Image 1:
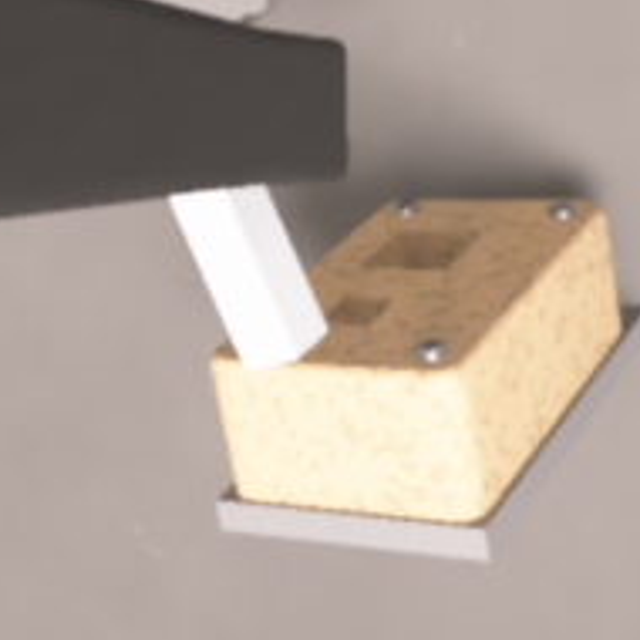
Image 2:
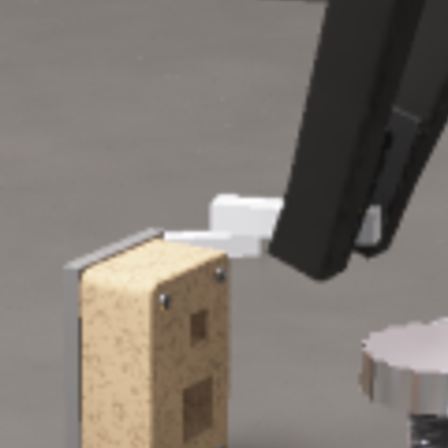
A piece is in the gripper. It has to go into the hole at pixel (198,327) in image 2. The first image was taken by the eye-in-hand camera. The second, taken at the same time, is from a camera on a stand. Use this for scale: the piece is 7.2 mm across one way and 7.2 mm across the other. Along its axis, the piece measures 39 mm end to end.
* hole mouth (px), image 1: (356,311)
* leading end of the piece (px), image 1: (287,349)
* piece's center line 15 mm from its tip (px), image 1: (235,231)
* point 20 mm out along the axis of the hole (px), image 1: (330,171)
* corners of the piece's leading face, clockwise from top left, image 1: (247,369), (278,341), (327,330), (297,358)
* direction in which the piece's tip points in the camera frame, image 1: [0.39, 0.91, 0.15]
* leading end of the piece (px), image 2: (215,214)
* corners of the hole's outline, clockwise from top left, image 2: (190,315), (207,307), (207,338), (189,347)
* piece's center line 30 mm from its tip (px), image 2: (339,223)
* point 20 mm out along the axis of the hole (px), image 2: (269,340)
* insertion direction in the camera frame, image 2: [-0.78, -0.17, 0.60]
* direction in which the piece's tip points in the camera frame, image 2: [-0.92, -0.09, 0.39]
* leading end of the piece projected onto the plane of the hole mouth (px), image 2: (177,208)
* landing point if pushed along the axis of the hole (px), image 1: (304,433)
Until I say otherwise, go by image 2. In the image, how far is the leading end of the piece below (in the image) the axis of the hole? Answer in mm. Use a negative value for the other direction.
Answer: -27.5
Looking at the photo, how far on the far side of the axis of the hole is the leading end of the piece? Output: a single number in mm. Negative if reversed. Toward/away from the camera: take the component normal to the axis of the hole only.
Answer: -20.2
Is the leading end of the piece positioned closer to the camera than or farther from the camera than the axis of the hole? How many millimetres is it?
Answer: closer, 20.2 mm
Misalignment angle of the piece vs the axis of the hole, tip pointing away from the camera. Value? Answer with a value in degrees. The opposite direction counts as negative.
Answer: -14
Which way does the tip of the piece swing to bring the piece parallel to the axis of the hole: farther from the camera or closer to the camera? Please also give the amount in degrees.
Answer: farther, 14 deg
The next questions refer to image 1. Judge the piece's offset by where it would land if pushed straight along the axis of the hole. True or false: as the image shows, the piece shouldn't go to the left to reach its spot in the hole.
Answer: True
